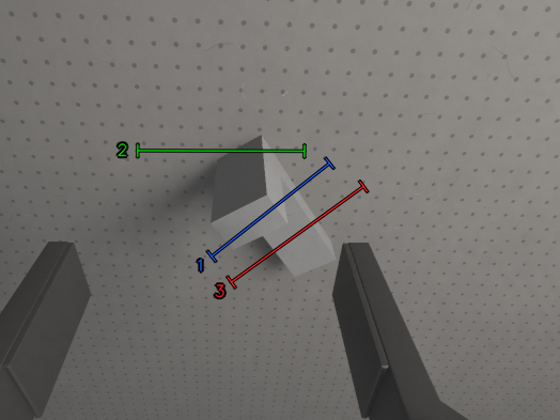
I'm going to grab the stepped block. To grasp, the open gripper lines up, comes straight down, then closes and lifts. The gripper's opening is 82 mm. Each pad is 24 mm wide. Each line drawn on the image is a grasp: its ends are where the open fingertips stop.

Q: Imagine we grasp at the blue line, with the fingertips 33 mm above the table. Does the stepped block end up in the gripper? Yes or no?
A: Yes
